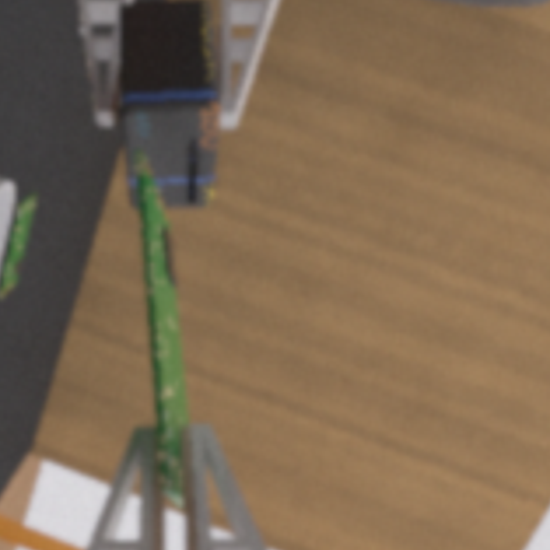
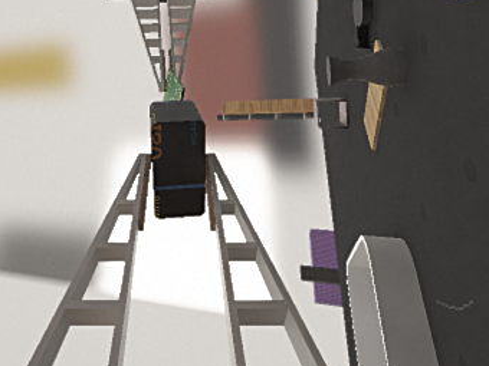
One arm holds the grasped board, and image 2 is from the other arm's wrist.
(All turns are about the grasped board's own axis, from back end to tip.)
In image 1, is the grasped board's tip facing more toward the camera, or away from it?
Away

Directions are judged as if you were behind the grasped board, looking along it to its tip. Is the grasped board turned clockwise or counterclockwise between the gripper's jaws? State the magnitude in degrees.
11° counterclockwise
